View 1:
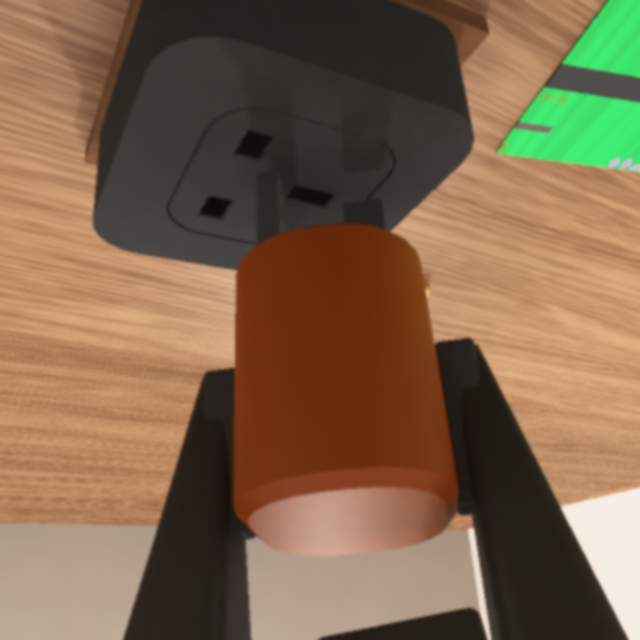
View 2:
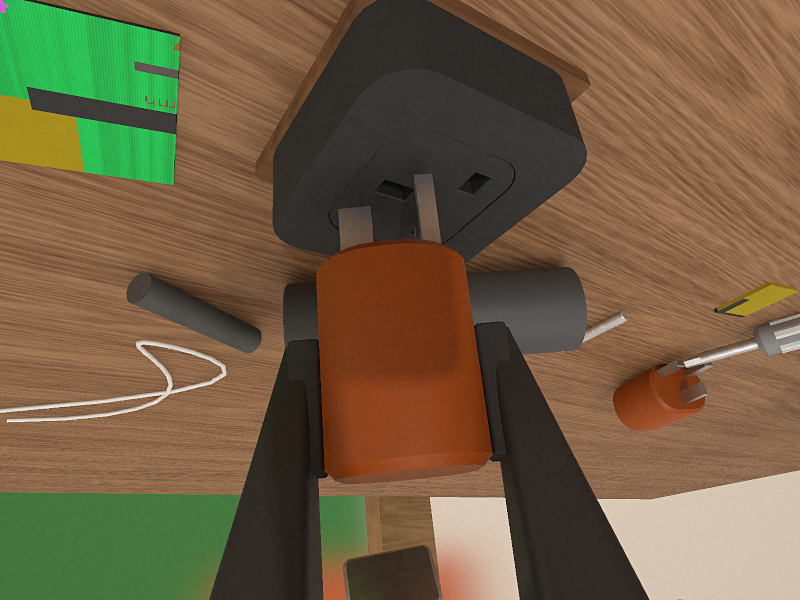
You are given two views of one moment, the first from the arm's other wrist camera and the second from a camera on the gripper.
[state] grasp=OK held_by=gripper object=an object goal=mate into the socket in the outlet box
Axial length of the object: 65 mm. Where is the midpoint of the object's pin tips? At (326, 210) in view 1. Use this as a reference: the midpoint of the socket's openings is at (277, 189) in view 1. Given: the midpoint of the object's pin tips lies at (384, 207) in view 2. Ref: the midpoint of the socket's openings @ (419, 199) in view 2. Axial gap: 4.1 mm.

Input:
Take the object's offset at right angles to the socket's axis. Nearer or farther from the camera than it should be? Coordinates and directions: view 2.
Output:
nearer
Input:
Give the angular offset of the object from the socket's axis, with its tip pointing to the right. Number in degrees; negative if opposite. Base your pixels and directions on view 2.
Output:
+1
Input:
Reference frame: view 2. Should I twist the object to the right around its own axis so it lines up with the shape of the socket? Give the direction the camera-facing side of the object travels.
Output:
yes
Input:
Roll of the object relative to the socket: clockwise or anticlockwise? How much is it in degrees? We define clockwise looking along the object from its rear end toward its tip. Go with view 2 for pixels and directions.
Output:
35° anticlockwise
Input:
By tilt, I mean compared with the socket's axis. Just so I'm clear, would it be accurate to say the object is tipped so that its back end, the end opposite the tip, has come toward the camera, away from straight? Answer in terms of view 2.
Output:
No
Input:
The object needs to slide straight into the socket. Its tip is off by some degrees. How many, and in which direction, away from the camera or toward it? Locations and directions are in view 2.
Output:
7 degrees, toward the camera.
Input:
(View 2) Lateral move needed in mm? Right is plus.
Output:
9.2 mm
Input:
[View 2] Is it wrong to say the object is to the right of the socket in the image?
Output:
Yes
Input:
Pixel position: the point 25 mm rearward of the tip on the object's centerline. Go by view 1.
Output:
(334, 313)
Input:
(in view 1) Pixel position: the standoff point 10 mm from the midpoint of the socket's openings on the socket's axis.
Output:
(279, 231)
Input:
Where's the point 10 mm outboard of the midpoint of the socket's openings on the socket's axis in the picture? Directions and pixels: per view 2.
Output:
(424, 230)
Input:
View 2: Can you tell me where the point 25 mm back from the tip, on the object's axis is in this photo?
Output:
(393, 299)
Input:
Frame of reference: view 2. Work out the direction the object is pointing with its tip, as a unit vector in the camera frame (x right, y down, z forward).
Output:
[-0.09, -0.93, 0.35]
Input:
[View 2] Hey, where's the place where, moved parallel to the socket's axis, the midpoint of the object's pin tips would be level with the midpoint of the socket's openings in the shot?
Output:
(383, 194)
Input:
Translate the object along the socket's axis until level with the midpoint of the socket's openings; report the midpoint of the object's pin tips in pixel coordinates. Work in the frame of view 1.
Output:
(325, 193)
